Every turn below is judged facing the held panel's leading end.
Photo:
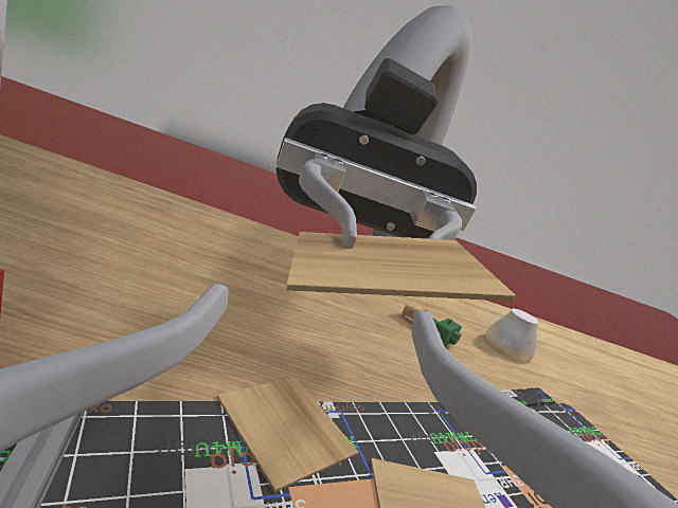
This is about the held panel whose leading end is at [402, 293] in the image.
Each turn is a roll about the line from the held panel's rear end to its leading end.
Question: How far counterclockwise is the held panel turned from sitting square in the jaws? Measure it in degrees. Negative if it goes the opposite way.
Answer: 16

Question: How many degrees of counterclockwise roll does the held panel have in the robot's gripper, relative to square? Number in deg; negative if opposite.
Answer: 16
